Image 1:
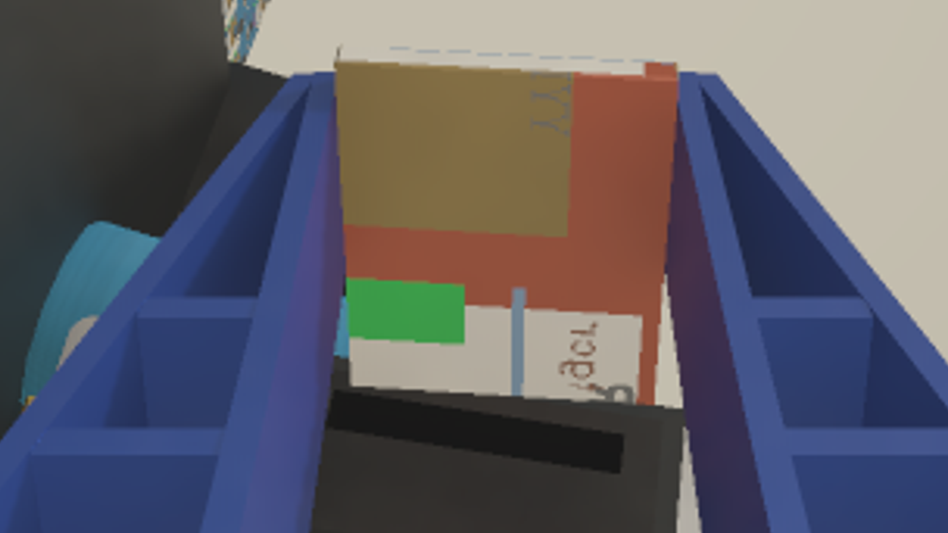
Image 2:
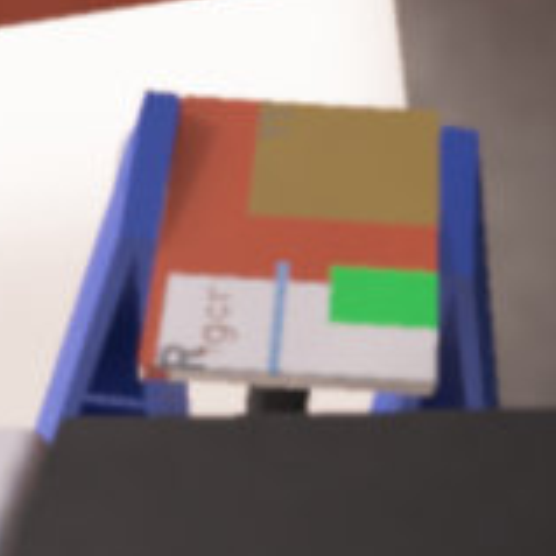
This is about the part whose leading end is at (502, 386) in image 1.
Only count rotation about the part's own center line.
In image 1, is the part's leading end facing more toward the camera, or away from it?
Away
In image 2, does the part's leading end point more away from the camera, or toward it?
Toward
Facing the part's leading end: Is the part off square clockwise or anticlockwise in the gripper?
Anticlockwise
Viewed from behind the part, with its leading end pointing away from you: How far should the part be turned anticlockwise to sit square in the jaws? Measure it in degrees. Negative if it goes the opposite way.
4
